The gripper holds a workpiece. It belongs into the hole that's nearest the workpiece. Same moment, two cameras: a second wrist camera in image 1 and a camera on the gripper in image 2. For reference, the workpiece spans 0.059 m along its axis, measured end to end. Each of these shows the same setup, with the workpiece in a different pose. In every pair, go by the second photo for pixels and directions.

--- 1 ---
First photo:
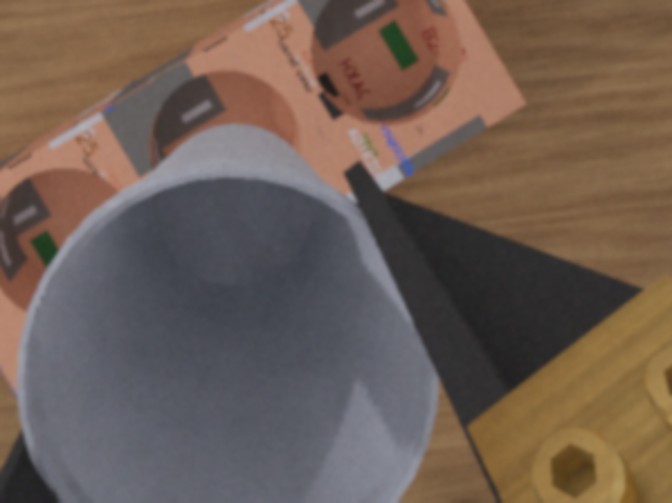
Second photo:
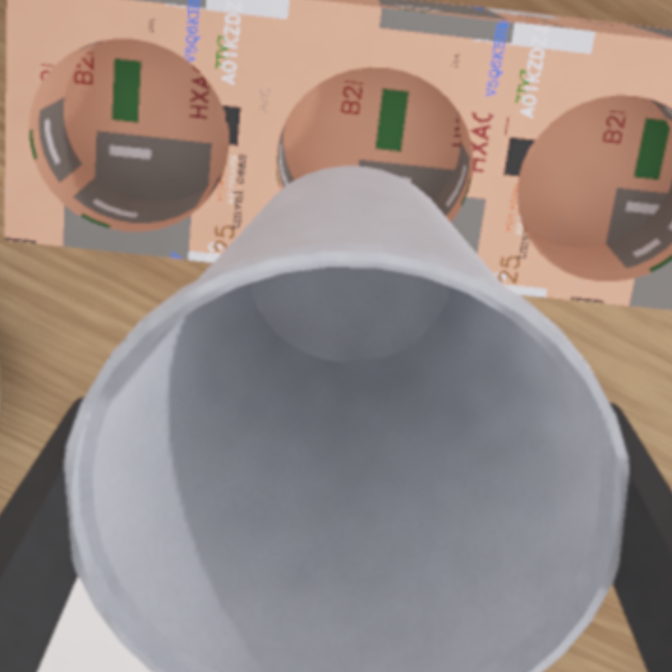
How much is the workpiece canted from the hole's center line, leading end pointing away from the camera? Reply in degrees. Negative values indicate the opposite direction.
0

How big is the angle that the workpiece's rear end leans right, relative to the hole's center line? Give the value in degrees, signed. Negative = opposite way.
0

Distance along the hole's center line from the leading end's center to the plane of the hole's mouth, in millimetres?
60.3 mm

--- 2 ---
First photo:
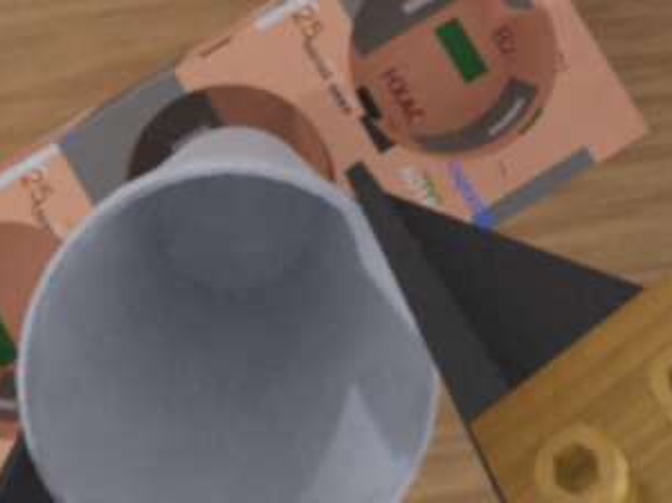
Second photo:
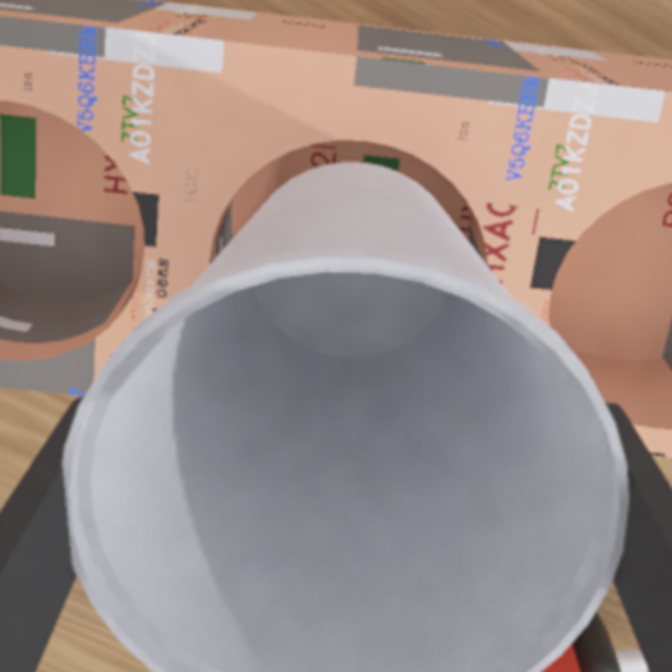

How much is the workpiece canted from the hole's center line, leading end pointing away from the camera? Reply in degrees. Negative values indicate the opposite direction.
0

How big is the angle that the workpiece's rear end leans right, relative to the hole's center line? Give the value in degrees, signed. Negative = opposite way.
0

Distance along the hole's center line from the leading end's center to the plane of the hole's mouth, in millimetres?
3.2 mm

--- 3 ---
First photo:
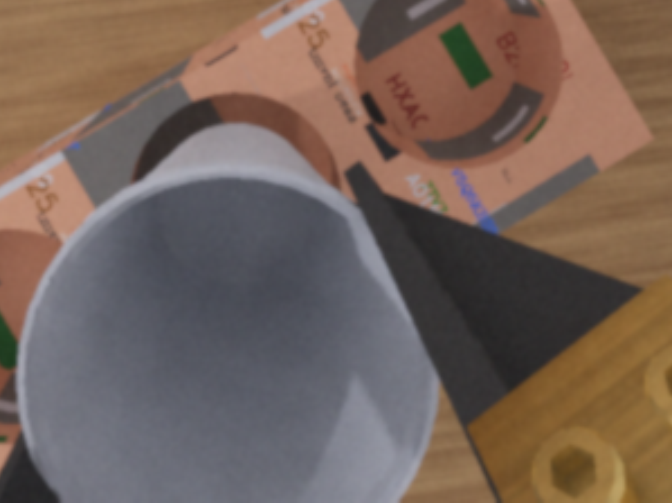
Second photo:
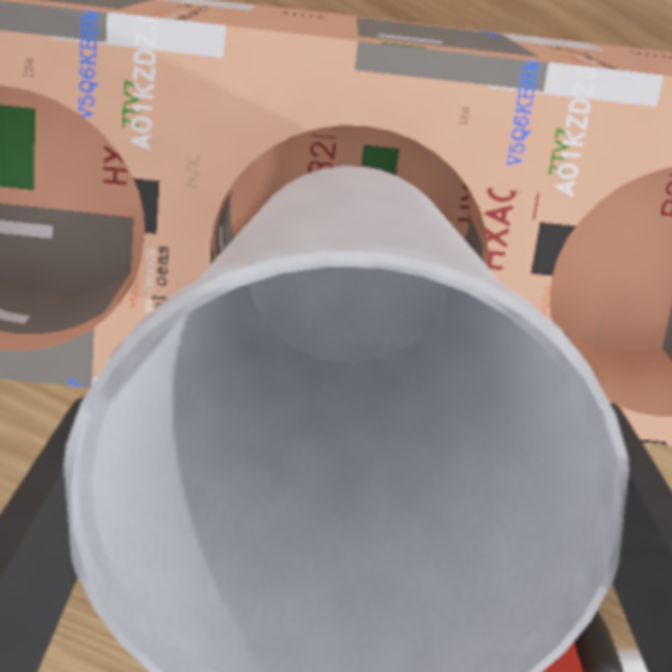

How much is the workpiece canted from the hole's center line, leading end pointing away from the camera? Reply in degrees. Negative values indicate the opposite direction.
0

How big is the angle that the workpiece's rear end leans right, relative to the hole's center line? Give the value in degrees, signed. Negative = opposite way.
0

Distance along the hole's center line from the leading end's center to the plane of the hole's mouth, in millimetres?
3.6 mm

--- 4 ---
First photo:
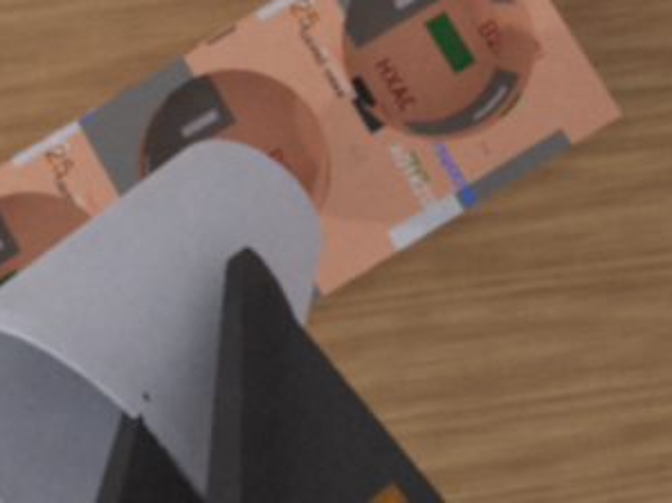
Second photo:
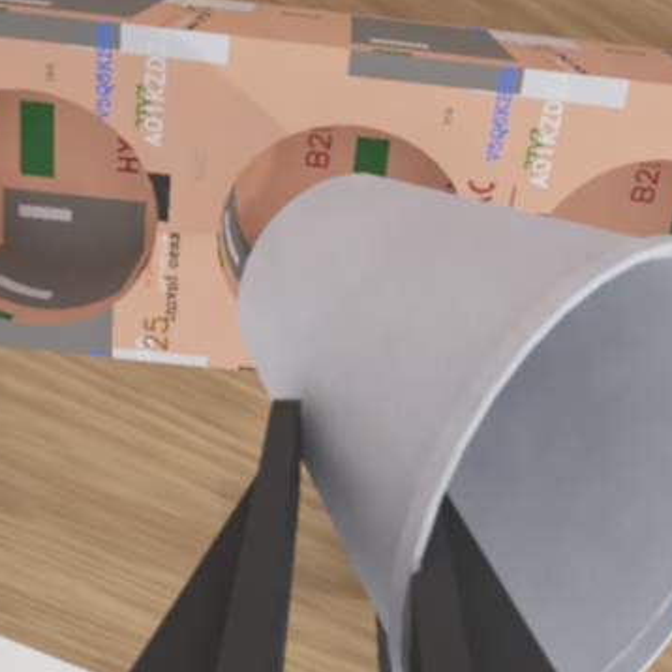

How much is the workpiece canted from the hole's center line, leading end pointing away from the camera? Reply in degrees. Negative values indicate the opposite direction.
3

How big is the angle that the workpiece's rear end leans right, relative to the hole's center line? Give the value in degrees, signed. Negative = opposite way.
32

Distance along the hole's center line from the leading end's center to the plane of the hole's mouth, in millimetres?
23.7 mm
